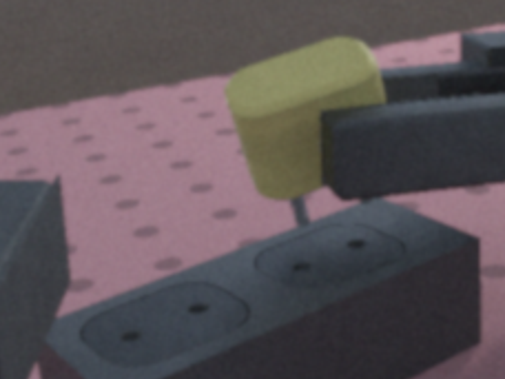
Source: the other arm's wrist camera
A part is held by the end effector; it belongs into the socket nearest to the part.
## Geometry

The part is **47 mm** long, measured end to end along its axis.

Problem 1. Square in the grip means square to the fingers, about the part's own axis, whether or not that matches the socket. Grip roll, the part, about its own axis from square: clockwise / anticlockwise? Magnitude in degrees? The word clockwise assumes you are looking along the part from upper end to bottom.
Clockwise, 2 degrees

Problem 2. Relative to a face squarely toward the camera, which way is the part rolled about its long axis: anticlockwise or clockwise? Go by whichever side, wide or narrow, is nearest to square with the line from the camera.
Anticlockwise

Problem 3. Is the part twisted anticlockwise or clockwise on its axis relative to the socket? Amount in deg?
Clockwise, 23 degrees

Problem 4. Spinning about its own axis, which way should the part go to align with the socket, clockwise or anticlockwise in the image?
It should go anticlockwise.

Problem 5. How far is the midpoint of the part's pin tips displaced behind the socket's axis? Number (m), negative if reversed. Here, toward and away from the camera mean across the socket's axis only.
0.014

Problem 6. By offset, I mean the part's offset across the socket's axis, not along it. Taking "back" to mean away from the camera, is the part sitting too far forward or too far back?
too far back

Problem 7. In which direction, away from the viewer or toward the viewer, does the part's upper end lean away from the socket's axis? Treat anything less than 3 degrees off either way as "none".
Toward

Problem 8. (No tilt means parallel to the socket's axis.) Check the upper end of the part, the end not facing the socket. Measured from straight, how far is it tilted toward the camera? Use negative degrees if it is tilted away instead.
15°

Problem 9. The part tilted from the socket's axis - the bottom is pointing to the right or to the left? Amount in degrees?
Right, 8 degrees

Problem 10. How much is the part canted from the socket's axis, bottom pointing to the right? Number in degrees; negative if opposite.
8
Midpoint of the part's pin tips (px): [335, 211]
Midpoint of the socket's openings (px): [329, 254]
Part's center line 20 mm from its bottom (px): [320, 155]
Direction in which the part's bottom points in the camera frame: [0.21, 0.78, 0.58]
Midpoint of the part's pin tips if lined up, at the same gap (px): [328, 233]
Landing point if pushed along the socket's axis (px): [336, 232]
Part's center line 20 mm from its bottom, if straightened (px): [330, 145]
